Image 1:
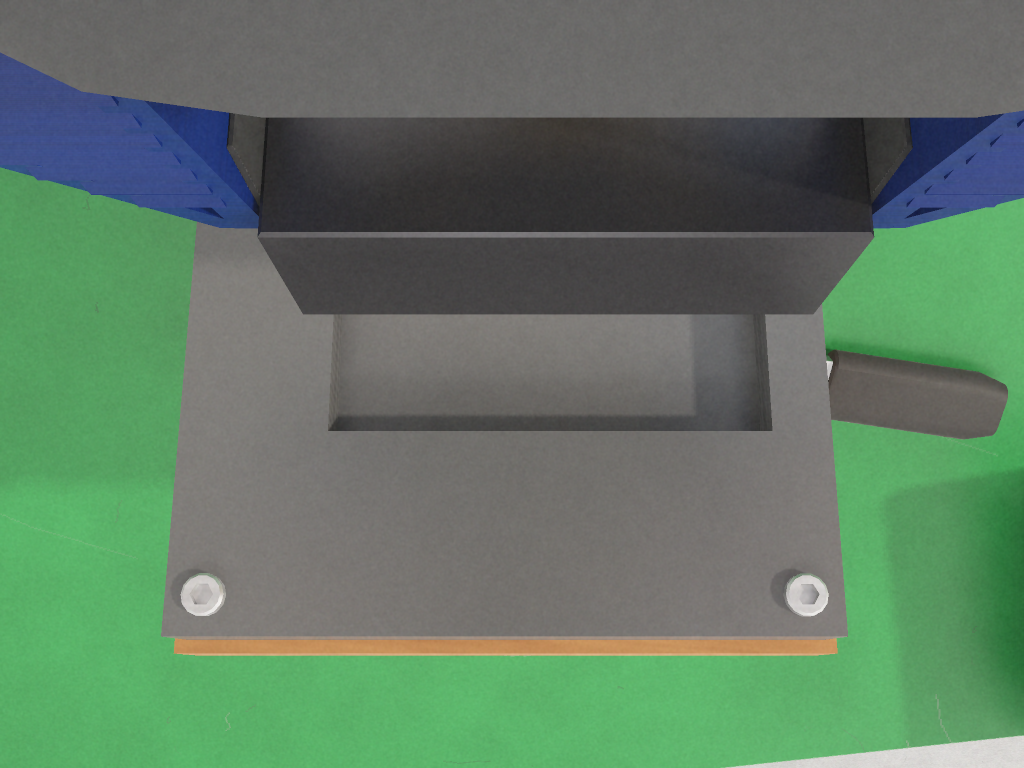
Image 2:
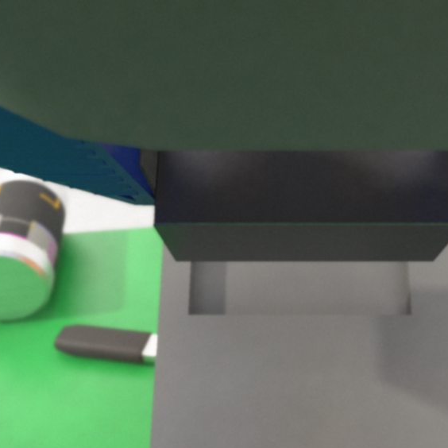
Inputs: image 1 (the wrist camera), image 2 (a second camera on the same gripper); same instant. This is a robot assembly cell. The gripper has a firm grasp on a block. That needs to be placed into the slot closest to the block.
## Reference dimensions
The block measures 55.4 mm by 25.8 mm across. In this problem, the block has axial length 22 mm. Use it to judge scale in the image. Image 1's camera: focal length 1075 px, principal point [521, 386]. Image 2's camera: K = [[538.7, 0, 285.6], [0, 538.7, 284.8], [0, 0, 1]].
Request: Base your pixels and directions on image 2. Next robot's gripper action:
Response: It's lined up and straight, so guide it straight in.
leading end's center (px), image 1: [557, 206]
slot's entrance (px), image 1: [549, 319]
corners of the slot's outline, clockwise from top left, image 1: [338, 213], [758, 214], [772, 431], [327, 430]
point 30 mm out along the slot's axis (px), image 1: [556, 237]
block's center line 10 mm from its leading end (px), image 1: [560, 165]
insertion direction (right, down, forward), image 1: [0.00, 0.27, 0.96]
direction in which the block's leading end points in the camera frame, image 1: [0.00, 0.27, 0.96]
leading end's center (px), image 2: [304, 207]
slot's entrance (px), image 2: [299, 258]
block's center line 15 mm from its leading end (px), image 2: [306, 175]
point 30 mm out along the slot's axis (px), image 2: [302, 218]
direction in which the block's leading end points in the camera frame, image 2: [0.00, 0.27, 0.96]
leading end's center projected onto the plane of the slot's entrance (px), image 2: [300, 259]
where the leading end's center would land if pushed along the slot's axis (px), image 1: [548, 317]
